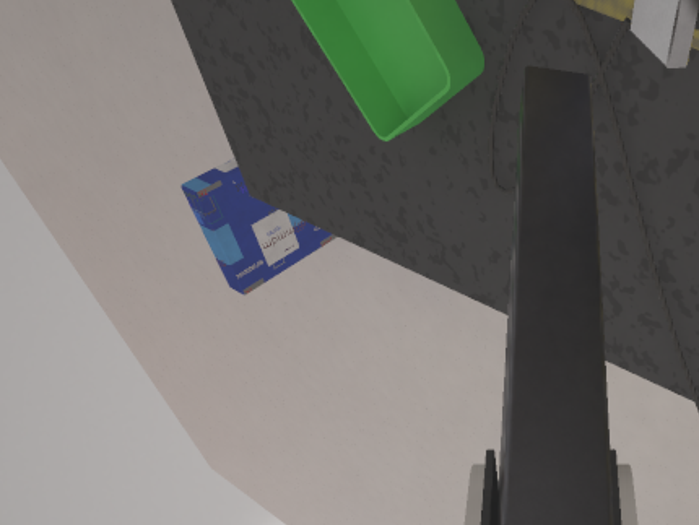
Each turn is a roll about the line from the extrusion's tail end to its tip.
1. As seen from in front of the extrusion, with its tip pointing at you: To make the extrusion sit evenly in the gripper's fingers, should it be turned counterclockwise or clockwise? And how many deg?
clockwise, 8°
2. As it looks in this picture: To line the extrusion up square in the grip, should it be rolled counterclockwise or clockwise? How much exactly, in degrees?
counterclockwise, 8°
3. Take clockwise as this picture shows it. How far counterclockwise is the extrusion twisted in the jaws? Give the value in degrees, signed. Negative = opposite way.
-8
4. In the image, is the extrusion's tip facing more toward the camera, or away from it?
away
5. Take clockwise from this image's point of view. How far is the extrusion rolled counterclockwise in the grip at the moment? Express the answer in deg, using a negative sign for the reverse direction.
-8
